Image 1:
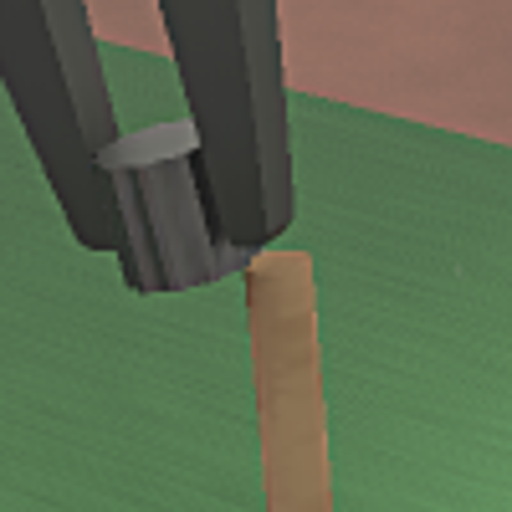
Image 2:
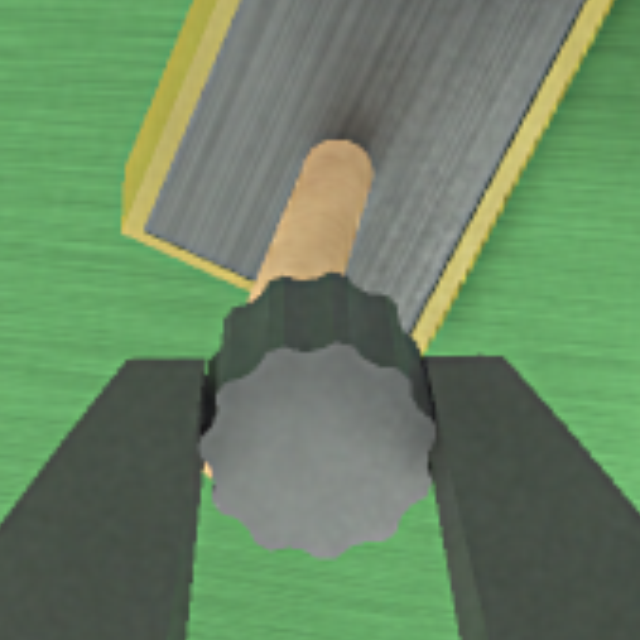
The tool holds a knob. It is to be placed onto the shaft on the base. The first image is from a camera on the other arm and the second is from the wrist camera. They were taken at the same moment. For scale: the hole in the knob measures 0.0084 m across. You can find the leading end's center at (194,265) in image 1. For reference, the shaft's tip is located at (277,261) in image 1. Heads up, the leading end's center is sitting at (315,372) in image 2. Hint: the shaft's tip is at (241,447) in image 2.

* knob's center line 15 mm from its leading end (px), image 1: (160,145)
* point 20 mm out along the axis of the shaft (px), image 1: (262,97)
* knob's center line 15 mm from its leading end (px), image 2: (318,451)
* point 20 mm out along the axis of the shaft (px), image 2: (194,580)
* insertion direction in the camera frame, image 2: [0.14, -0.44, 0.89]
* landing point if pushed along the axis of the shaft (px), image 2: (317,364)
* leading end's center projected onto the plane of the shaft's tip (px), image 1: (195,277)
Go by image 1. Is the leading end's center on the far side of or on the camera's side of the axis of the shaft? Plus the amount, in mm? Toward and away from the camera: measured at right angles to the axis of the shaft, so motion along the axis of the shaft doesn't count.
camera's side, 2.6 mm
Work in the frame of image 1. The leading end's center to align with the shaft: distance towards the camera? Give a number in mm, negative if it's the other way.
-2.6
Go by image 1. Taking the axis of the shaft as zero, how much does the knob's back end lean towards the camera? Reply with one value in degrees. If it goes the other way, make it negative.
-1
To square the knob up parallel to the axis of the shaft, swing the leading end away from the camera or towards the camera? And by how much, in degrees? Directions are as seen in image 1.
away, 1°
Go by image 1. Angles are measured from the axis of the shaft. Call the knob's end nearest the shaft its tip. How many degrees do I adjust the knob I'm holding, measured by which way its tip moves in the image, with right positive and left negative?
-9°
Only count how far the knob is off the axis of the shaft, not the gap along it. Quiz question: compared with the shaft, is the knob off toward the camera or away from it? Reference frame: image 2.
Toward it
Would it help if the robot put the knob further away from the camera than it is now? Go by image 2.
Yes
